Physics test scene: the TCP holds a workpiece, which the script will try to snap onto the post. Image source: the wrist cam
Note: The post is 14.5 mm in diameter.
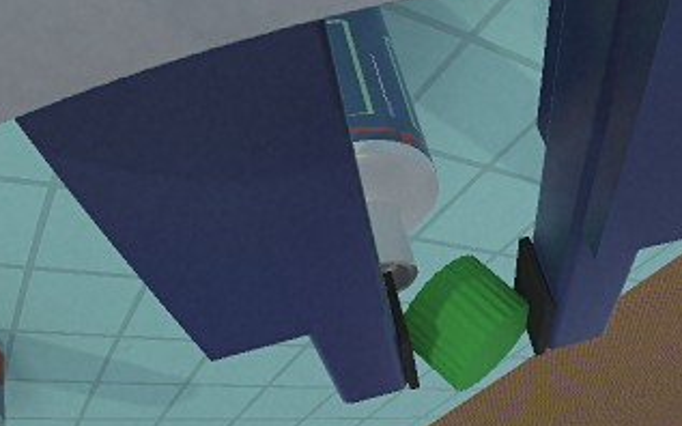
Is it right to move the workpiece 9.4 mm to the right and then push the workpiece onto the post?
Not yet. That move goes the wrong way. Tilt the workpiece's rear end 29.7° to the left, pivoting on its leading end. Shift the workpiece 9.4 mm to the left. Then slide it straight on.
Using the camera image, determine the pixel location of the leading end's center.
(438, 298)
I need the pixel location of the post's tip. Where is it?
(380, 281)
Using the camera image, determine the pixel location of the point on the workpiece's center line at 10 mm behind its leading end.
(479, 334)
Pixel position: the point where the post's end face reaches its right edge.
(418, 270)
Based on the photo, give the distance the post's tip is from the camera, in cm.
13.3 cm
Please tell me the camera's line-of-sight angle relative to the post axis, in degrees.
61.6
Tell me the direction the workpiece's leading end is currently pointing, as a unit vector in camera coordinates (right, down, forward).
[-0.71, -0.64, 0.28]
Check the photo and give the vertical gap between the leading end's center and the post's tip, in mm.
6.5
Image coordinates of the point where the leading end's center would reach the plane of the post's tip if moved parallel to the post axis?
(429, 267)
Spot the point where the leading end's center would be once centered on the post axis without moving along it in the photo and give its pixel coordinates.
(388, 312)
